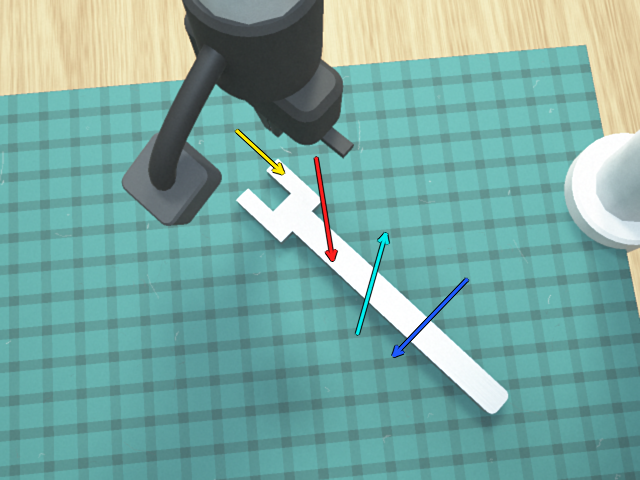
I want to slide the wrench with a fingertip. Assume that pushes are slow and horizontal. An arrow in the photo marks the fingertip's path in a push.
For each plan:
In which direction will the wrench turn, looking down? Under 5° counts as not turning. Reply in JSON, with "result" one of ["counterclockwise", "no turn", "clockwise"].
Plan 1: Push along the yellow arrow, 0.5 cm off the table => {"result": "no turn"}
